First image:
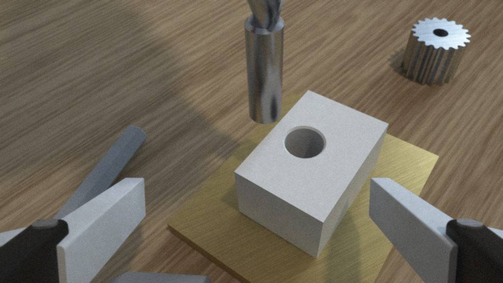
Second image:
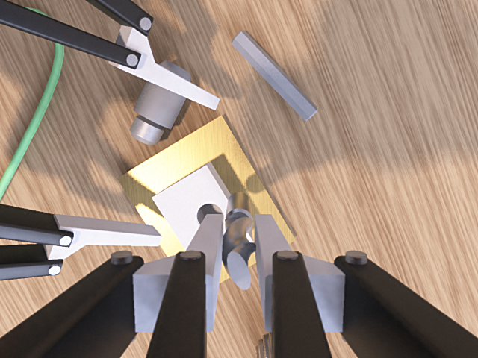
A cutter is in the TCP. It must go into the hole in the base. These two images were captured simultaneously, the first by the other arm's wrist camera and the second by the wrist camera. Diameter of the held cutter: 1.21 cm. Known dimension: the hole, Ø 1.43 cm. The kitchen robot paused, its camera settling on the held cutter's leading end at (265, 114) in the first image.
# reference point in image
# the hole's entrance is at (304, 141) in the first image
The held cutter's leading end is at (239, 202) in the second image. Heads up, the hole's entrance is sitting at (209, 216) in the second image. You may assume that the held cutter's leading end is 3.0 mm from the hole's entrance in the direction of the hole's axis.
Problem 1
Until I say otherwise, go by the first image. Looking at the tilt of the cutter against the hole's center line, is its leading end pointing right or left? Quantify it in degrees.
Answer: left, 1 degree
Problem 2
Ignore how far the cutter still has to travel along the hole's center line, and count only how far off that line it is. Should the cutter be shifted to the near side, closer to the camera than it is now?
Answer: Yes
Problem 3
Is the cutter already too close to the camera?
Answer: No
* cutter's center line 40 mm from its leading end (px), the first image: (264, 19)
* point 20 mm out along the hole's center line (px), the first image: (307, 101)
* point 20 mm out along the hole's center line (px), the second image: (206, 226)
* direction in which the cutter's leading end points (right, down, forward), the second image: [0.00, -0.15, 0.99]
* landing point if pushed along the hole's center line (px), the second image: (239, 201)
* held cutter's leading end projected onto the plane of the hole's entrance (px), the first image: (265, 120)
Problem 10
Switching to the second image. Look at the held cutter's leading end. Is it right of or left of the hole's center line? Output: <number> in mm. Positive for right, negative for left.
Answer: 16
